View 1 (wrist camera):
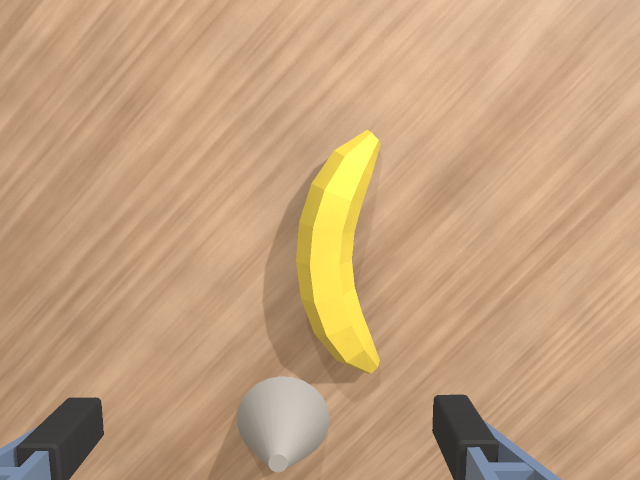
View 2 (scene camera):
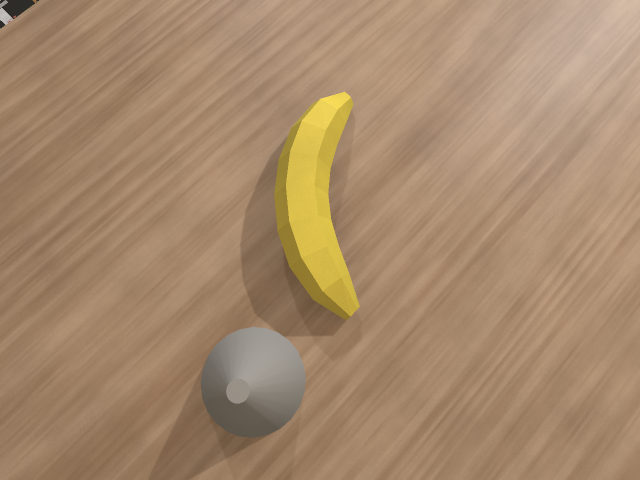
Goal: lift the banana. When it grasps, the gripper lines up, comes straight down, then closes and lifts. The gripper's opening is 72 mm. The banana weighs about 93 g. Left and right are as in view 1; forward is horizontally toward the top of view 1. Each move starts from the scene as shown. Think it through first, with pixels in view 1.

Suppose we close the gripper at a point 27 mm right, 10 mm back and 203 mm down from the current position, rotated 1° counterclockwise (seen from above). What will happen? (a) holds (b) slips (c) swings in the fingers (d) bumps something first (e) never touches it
Open fingertips: [285, 266] and [395, 263]
Their height above the table: 5 mm
Way in: clear.
The fingers overlap it by 25 mm from their tips.
Width at the pads: 35 mm
Once gripped, the pads press on it about 5° from head-on.
Weight: about 93 g
Center of mass: [335, 259], 8 mm horizontally from the middle of where it's gripped
The pads can hold that.
Answer: a

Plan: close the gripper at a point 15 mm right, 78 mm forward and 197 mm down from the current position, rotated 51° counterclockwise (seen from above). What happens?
Open fingertips: [285, 171] and [360, 76]
Their height above the table: 12 mm
Way in: clear.
Between the pads: nothing. They close 12 mm to the side of it.
Answer: The fingers miss it, and close on air.

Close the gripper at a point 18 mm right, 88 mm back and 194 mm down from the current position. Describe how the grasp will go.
Open fingertips: [271, 384] and [381, 383]
Their height above the table: 15 mm
Way in: clear.
Between the pads: nothing. They close 7 mm to the side of it.
Answer: The fingers miss it, and close on air.

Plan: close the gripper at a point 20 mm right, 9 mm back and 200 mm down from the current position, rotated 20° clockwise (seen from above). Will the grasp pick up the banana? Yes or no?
Open fingertips: [276, 246] and [381, 283]
Their height above the table: 8 mm
Way in: clear.
The fingers overlap it by 22 mm from their tips.
Width at the pads: 40 mm
Once gripped, the pads press on it about 20° from head-on.
Weight: about 93 g
Center of mass: [335, 259], 11 mm horizontally from the middle of where it's gripped
The pads can hold that.
Answer: Yes

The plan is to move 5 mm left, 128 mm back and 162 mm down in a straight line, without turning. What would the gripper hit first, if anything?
Path of the gripper's tip: [268, 415] to [289, 470]
Height above the table: 209 mm to 47 mm
Nothing is in the way.
Answer: Nothing

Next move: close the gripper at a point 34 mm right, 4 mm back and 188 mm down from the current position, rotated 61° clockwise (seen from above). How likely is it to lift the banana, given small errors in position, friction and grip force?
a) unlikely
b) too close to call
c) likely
Open fingertips: [324, 210] and [379, 310]
Their height above the table: 20 mm
Way in: a finger hits the banana at [318, 213].
Answer: a

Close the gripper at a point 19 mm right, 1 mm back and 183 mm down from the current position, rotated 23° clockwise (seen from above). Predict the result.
Open fingertips: [272, 234] and [382, 280]
Their height above the table: 26 mm
Way in: clear.
The fingers overlap it by 5 mm from their tips.
They meet a corner or a slope.
That's too steep for friction to hold.
Answer: It slips out of the fingers as they lift.

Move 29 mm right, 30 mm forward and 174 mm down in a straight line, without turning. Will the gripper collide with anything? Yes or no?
Path of the gripper's tip: [268, 415] to [345, 207]
Height above the table: 209 mm to 34 mm
Nothing is in the way.
Answer: No
